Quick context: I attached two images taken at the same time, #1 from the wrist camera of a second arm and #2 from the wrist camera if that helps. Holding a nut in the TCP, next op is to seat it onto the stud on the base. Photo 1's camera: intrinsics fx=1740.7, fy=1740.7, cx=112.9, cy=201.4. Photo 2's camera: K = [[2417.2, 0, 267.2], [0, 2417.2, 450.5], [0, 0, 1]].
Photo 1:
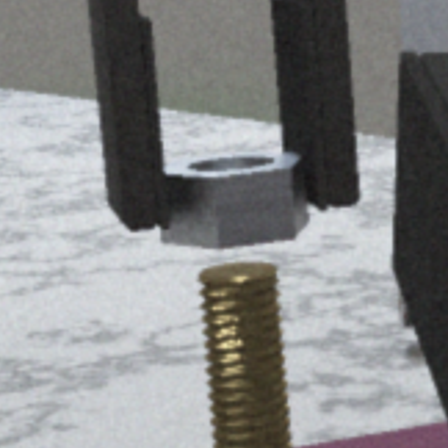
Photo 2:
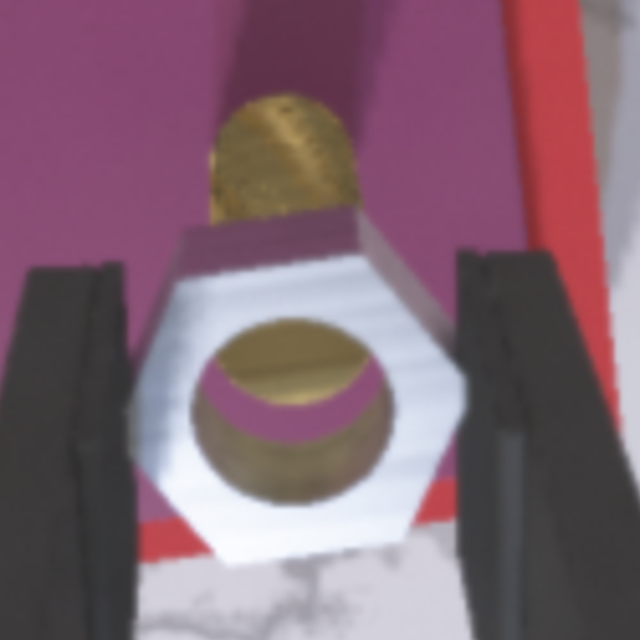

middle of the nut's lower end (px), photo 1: (236, 234)
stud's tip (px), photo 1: (237, 269)
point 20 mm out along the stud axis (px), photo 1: (225, 131)
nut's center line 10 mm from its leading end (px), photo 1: (230, 165)
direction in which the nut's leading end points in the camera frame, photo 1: [0.09, 0.98, 0.16]
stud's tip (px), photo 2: (292, 327)
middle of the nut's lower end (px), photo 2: (290, 353)
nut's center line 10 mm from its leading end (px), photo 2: (292, 412)
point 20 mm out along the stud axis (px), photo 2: (300, 446)
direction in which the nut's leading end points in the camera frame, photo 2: [0.00, -0.40, 0.92]
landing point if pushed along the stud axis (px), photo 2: (289, 325)
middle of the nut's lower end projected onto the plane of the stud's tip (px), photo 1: (239, 269)
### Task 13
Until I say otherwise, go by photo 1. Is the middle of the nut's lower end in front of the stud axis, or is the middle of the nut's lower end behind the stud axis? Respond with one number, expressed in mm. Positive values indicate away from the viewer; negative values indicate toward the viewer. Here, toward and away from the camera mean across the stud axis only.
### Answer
-0.1
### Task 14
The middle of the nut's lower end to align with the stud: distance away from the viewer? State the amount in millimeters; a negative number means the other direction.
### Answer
0.1
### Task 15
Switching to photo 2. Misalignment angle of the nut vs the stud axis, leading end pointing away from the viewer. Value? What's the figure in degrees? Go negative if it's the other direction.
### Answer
0
